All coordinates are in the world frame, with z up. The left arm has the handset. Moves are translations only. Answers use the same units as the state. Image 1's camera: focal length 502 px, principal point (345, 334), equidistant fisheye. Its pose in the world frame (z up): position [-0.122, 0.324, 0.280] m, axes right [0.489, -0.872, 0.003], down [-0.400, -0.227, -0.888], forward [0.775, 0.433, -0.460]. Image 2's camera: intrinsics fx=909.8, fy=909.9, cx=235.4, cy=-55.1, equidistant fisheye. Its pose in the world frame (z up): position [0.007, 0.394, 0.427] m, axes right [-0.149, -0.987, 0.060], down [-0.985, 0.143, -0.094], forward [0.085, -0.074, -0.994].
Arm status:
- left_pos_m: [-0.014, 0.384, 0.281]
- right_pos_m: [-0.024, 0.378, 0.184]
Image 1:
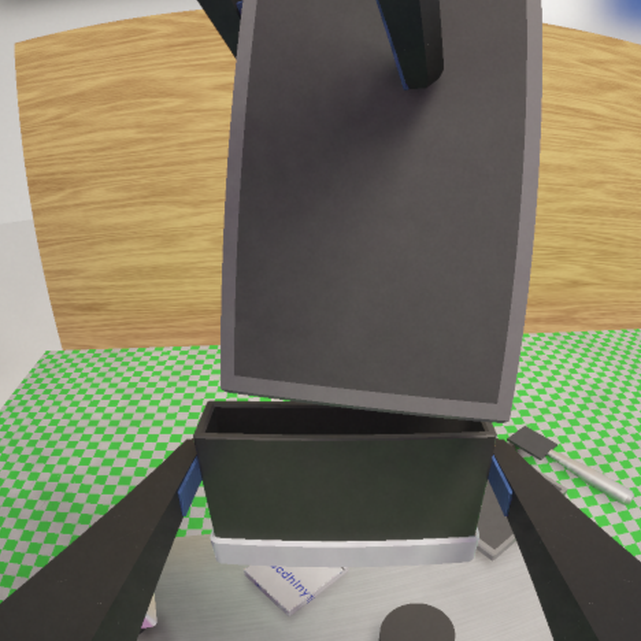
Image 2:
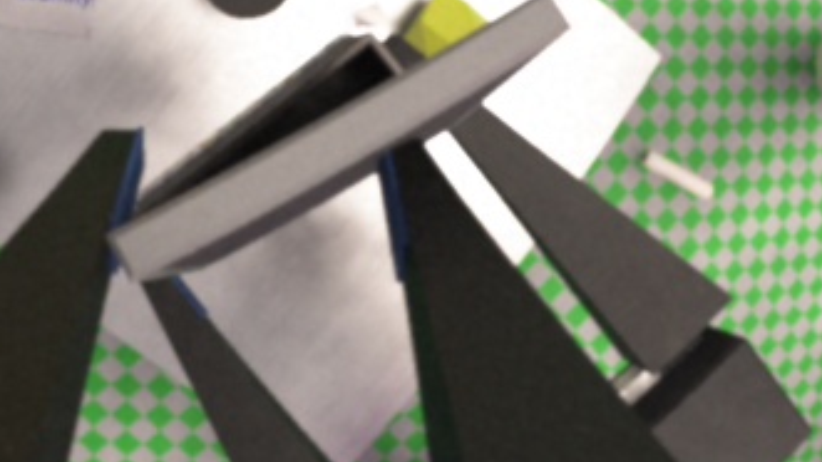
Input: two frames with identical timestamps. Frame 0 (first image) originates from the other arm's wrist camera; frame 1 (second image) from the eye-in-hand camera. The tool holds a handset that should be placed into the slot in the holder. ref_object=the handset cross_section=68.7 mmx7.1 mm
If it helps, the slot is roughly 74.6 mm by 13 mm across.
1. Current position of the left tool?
[-0.014, 0.384, 0.281]
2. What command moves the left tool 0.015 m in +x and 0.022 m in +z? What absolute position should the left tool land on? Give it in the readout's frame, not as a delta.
[0.001, 0.384, 0.303]
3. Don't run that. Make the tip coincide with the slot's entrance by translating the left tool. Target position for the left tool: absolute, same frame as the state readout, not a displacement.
[-0.006, 0.393, 0.268]
